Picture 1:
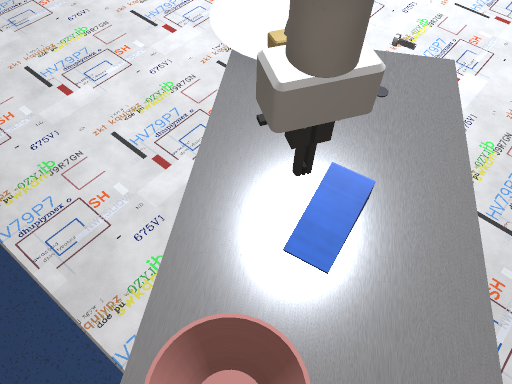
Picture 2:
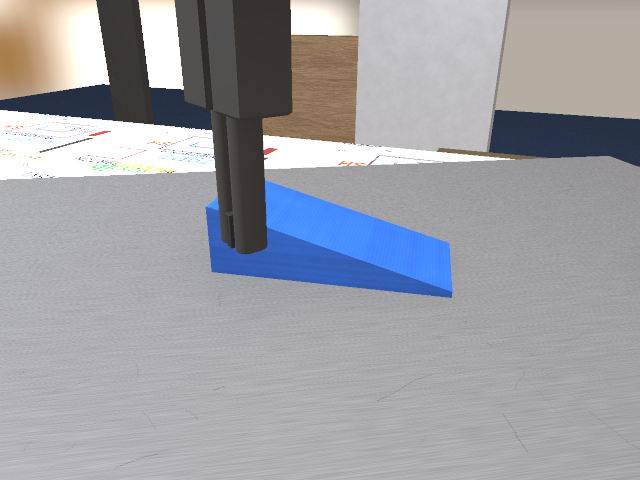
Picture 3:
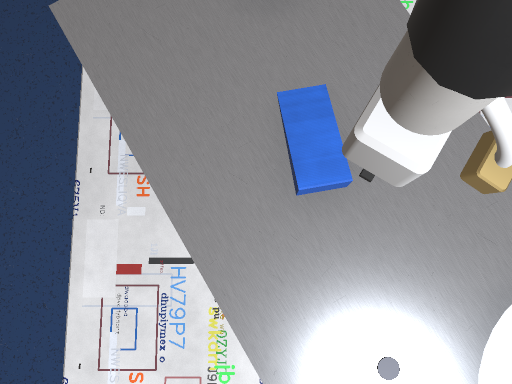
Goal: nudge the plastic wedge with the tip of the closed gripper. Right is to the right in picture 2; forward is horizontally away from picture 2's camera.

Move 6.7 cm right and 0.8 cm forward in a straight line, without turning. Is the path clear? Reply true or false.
true
